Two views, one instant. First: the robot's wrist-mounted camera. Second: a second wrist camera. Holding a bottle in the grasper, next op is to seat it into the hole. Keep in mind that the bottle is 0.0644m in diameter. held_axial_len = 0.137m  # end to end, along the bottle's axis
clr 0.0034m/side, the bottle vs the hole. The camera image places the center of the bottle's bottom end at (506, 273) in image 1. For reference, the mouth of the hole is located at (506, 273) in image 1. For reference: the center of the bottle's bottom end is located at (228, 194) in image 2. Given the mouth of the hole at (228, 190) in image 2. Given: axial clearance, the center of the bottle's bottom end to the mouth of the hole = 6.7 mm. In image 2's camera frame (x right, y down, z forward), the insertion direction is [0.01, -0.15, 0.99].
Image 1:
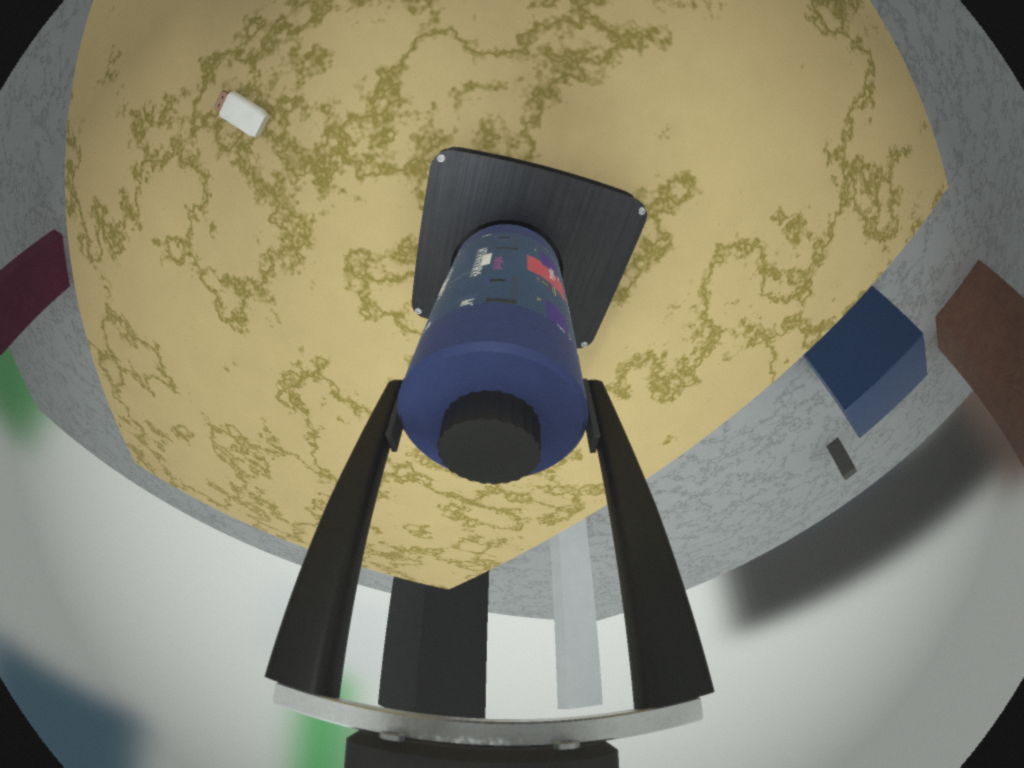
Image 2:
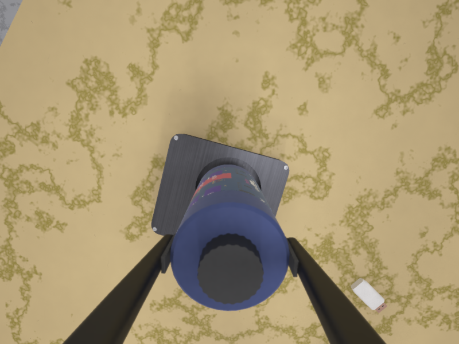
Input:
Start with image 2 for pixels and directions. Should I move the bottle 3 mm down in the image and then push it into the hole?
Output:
Not yet. That move goes the wrong way. Tilt the bottle's rear end 2° up in the image, pivoting on its leading end. Move the bottle 3 mm up in the image. Then push it straight in.
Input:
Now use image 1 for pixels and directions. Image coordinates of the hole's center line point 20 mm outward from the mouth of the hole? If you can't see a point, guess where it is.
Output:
(506, 287)
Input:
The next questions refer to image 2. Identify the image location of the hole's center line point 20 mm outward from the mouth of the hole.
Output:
(227, 194)
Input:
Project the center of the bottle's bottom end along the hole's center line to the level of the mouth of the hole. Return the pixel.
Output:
(228, 192)
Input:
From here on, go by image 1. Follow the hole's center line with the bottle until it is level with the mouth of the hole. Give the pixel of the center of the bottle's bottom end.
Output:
(506, 269)
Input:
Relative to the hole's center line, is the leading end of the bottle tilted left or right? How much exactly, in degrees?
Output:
2° right
